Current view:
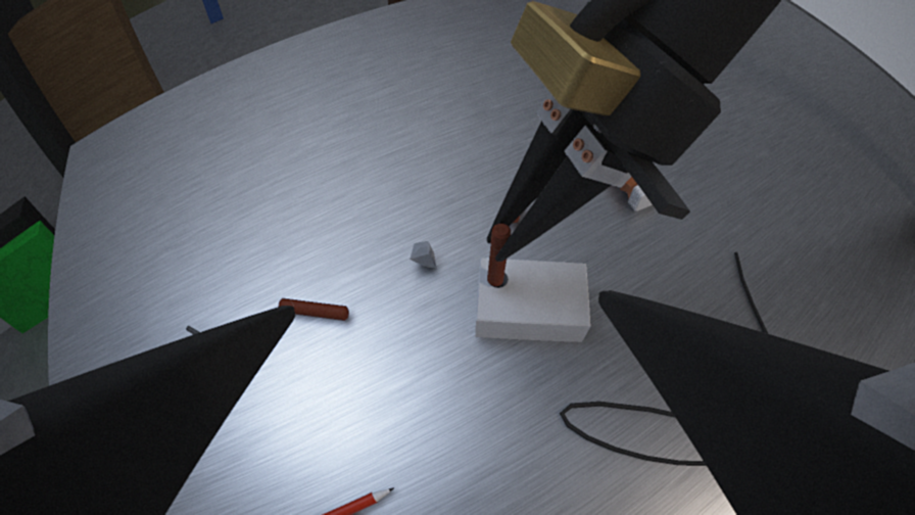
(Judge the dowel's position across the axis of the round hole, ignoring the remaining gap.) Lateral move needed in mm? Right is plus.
2 mm
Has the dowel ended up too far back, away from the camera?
No
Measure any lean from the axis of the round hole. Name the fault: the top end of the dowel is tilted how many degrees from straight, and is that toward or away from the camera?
2 degrees away from the camera
